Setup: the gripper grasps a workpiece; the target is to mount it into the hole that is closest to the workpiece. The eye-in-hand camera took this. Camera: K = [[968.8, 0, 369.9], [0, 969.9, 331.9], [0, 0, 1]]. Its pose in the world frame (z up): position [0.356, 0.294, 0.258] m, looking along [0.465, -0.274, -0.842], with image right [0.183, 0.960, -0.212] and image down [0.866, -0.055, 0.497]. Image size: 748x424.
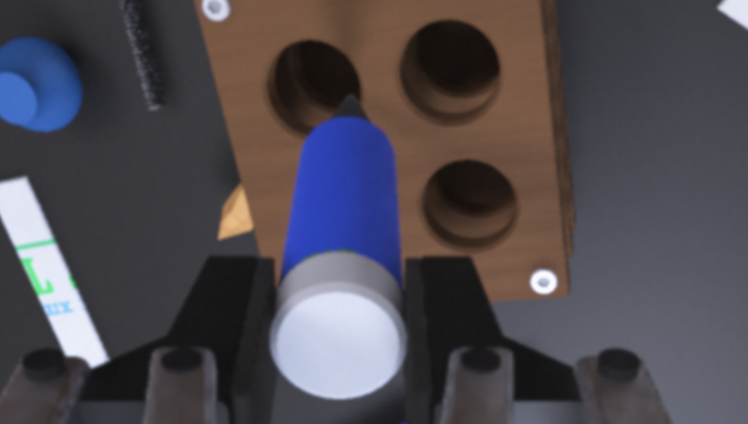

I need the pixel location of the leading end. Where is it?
(351, 98)
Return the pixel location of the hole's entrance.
(312, 90)
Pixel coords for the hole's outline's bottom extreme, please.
(314, 137)
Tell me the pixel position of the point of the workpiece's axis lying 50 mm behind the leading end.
(346, 184)
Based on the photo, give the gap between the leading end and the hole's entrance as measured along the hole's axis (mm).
3.6 mm
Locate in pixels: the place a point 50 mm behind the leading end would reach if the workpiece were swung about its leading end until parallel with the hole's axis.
(288, 179)
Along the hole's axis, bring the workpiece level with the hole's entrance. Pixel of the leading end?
(355, 93)
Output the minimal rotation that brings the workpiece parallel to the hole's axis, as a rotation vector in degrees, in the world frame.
[12, -3, 0]
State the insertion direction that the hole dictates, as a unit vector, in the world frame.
[0.00, 0.00, -1.00]
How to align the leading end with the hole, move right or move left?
Left
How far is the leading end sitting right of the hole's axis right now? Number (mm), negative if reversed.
10.0
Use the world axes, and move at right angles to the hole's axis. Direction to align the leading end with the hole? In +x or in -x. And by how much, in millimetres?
-x, 1.9 mm
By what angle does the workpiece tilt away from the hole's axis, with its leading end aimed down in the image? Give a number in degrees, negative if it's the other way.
-1
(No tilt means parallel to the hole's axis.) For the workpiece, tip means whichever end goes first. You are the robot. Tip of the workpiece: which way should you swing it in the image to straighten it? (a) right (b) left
a
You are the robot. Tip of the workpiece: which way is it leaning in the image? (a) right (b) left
b
